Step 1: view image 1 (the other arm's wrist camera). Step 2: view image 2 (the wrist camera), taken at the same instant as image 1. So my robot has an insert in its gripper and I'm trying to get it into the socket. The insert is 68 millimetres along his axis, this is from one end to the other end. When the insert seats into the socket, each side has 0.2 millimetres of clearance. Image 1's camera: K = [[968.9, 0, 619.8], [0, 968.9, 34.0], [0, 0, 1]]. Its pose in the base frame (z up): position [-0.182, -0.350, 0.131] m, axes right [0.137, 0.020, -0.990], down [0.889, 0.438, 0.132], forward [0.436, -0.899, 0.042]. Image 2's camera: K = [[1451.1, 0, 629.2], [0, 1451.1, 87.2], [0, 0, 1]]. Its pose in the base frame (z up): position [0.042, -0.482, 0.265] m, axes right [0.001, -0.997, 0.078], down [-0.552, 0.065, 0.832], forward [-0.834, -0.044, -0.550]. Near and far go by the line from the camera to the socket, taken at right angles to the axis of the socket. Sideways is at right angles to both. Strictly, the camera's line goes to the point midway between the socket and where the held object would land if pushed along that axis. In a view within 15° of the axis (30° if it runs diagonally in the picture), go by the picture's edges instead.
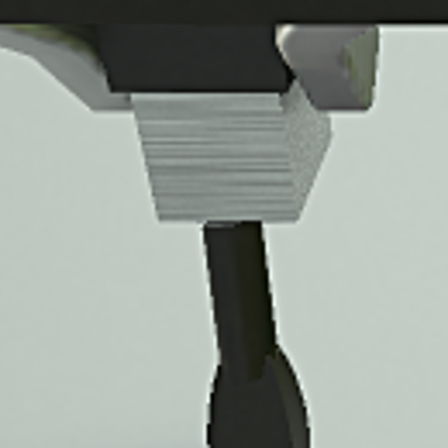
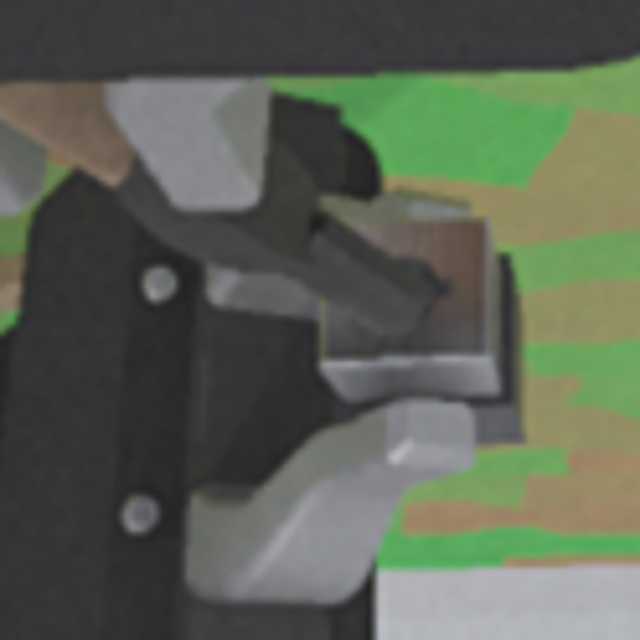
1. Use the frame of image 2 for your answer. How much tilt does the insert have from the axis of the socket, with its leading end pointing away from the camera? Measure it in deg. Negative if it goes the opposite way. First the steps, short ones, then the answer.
Leading end at (397, 303)
50 mm back along its center line: (90, 103)
If it were straight, that would be at (316, 136)
The difference has a component of 147.5 px away from the camera
At about 10.71 px/mm, that's 147.5 / 10.71 = 13.8 mm
Its back end leans asin(13.8 / 50) = 16° that way, so its leading end points toward the camera
Answer: -16

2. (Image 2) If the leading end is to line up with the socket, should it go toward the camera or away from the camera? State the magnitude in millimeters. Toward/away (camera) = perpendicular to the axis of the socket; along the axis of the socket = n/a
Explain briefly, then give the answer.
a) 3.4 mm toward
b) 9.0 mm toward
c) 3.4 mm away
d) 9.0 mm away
Image 2: leading end at (397, 303), socket at (405, 289)
Image 1: leading end at (231, 220), socket at (251, 179)
Let g be the gap along the axis, d the offset away from image 2's camera, and s the offset to the right in image 2
s ≈ -1.5 mm
In image 2 it looks -1.1 mm out along the axis: 0.31 g + 0.95 d + 0.01 s = -1.1
In image 1 it looks 5.1 mm out along the axis: 0.84 g + 0.38 d - 0.38 s = 5.1
Solving: g = 6.9 mm, d = -3.4 mm
Answer: c

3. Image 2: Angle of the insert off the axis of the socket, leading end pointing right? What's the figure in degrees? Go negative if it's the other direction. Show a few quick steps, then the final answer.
Leading end at (397, 303)
50 mm back along its center line: (90, 103)
If it were straight, that would be at (316, 136)
The difference has a component of 198.1 px left
At about 12.4 px/mm, that's 198.1 / 12.4 = 16.0 mm
Its back end leans asin(16.0 / 50) = 19° that way, so its leading end points right
Answer: 19

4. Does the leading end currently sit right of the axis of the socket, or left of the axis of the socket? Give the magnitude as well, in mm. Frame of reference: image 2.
Left, 1.5 mm
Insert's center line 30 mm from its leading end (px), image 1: (258, 429)
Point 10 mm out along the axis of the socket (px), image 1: (261, 237)
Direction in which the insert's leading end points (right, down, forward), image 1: [-0.11, -0.99, -0.04]
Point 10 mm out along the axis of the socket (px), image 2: (394, 263)
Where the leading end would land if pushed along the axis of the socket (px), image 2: (405, 319)
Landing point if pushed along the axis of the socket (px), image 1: (224, 179)

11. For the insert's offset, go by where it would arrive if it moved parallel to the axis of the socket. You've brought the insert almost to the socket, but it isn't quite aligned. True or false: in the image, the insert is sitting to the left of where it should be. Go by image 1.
True

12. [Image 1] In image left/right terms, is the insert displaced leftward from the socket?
Yes
